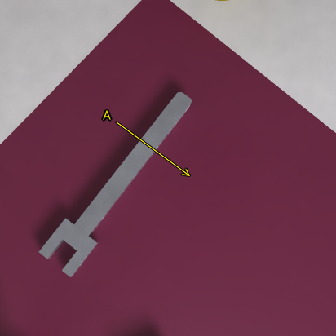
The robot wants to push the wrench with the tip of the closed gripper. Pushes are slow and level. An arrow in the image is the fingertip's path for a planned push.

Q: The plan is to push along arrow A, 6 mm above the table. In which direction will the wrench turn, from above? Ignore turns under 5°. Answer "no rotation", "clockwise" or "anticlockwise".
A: clockwise
